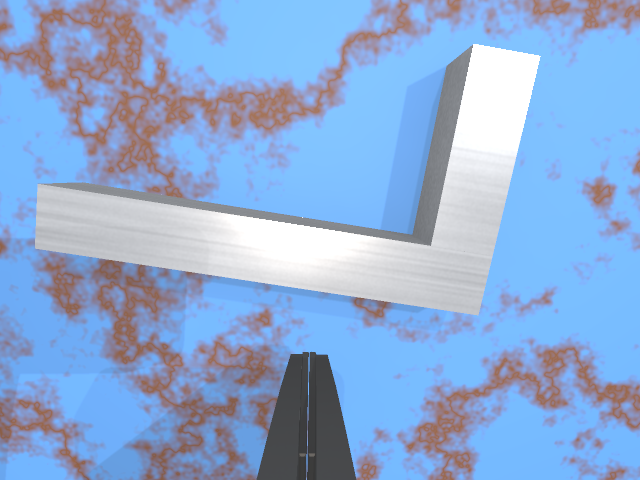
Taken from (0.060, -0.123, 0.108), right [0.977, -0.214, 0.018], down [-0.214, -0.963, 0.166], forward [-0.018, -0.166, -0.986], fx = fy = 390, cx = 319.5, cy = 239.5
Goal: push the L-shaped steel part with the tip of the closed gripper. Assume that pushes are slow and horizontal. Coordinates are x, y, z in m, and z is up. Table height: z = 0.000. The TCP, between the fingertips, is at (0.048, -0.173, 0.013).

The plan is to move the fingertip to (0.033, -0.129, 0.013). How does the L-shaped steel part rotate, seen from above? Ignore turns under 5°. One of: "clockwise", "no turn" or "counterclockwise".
clockwise

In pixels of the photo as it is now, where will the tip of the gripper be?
(207, 224)

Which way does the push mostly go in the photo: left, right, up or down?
up

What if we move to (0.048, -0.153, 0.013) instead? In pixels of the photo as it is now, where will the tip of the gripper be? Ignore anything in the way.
(291, 304)
